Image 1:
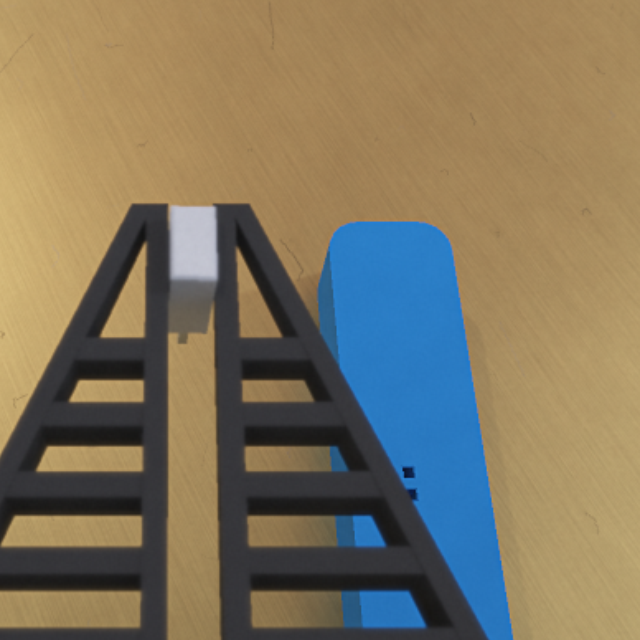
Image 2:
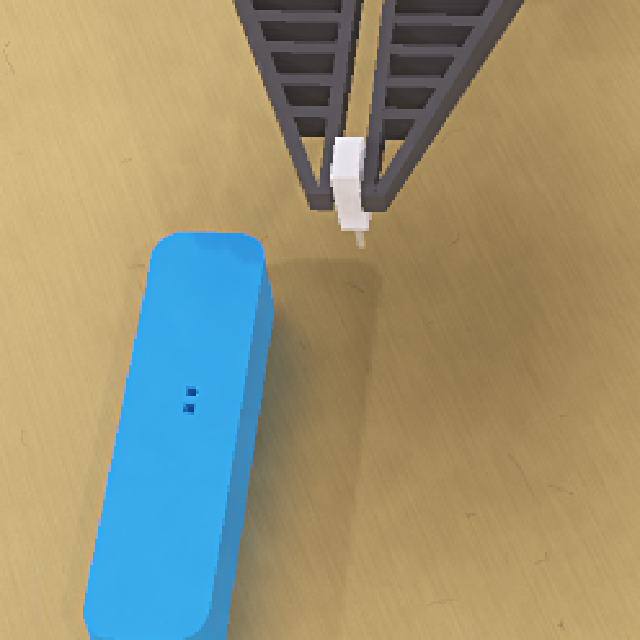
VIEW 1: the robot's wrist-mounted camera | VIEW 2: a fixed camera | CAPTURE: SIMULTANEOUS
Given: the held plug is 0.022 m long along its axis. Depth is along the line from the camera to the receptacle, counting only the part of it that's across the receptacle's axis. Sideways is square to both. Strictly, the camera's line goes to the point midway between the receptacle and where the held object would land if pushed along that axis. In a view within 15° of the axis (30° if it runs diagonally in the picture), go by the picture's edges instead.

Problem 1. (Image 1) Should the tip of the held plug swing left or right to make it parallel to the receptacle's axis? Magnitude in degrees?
2.6° right

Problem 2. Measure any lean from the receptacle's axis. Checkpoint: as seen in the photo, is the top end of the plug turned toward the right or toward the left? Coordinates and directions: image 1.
right

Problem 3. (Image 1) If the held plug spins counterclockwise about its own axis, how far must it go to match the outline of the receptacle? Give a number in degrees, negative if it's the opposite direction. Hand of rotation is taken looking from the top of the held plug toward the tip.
0.0

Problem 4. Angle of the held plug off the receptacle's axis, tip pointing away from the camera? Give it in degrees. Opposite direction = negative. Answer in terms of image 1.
0.0
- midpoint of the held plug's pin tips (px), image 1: (182, 325)
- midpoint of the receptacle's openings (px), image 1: (409, 483)
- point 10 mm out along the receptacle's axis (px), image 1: (422, 465)
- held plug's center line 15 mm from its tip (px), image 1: (189, 270)
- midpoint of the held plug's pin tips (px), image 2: (362, 236)
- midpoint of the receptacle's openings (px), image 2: (190, 399)
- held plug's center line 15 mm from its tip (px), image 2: (352, 182)
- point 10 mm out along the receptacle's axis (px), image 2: (183, 370)
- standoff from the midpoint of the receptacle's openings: 58 mm
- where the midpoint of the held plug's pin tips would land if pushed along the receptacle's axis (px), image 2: (387, 416)
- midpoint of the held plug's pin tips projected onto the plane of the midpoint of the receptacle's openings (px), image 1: (178, 467)

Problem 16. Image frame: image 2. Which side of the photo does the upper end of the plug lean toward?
The left.
